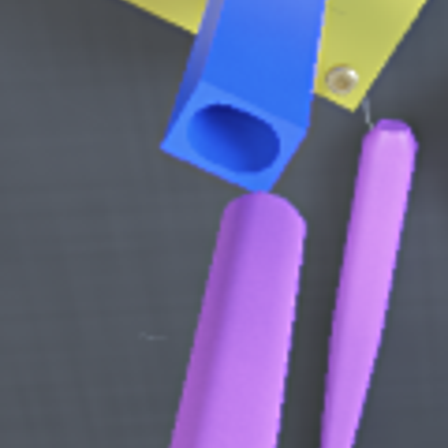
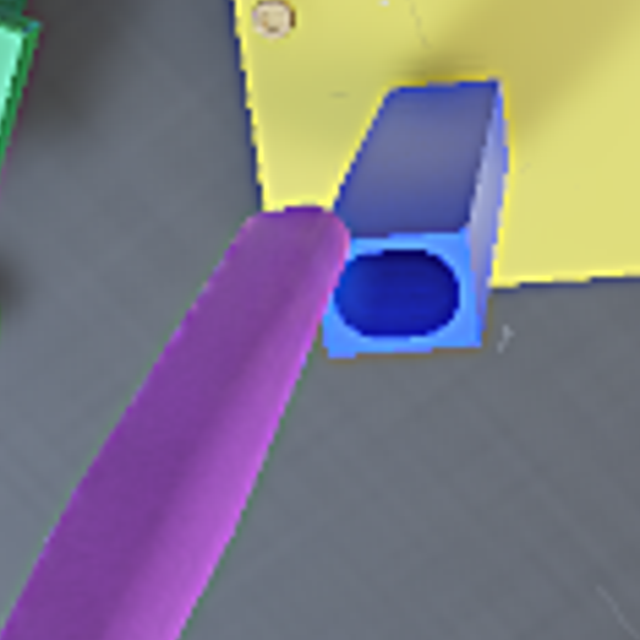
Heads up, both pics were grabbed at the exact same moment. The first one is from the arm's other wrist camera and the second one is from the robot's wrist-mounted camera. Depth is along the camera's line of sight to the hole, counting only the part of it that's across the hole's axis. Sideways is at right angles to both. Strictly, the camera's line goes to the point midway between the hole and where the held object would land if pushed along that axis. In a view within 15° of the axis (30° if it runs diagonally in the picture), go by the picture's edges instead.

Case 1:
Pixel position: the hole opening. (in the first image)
[233, 139]
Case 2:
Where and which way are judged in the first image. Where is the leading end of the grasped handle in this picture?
[266, 207]
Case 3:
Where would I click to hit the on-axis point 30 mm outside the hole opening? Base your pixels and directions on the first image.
[202, 272]
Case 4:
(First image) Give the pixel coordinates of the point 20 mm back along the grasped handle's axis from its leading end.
[250, 296]
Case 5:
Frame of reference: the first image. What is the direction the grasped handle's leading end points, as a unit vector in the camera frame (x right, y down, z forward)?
[-0.03, -0.47, 0.88]
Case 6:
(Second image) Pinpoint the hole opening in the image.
[396, 294]
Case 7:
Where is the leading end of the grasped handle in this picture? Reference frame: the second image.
[299, 232]
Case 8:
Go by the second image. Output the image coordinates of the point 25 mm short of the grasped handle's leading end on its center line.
[250, 326]
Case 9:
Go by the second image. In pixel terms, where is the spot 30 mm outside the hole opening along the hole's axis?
[356, 424]
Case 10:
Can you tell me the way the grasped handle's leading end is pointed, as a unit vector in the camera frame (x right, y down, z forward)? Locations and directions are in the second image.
[0.07, -0.25, 0.96]
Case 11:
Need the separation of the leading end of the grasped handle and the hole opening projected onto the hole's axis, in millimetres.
0 mm
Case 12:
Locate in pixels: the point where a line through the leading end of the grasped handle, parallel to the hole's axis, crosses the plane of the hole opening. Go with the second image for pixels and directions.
[300, 231]
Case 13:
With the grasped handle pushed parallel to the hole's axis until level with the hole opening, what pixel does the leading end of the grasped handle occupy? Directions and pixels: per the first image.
[266, 206]
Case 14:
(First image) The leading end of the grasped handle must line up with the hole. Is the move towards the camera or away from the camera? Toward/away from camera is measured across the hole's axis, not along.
Towards
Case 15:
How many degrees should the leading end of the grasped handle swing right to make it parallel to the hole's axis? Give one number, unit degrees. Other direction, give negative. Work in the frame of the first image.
0
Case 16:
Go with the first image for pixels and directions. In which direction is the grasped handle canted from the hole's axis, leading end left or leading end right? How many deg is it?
0°
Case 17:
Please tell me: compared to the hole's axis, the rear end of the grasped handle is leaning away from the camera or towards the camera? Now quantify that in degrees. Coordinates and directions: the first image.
0°
